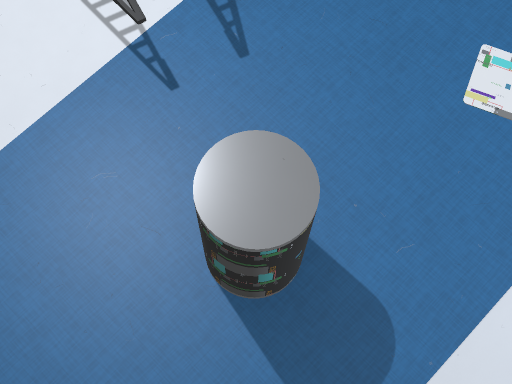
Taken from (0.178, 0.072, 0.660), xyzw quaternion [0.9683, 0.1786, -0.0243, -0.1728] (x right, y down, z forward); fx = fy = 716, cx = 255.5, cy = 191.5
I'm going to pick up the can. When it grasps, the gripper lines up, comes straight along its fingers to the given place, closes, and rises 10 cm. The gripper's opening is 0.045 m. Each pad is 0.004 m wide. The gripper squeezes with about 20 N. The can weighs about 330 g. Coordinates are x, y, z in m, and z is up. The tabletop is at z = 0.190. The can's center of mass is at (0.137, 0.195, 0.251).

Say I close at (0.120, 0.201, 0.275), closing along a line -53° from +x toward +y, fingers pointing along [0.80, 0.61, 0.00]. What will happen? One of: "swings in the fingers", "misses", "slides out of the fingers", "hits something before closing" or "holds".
hits something before closing
